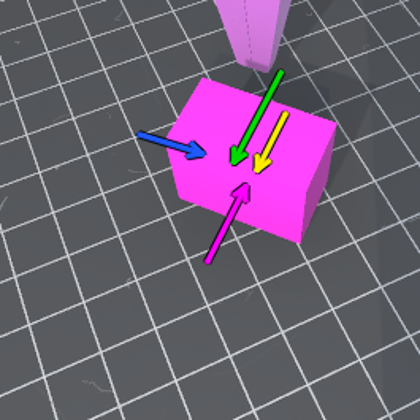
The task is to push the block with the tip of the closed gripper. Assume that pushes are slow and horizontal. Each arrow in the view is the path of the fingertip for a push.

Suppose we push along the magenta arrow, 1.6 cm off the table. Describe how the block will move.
It slides along with almost no turn.
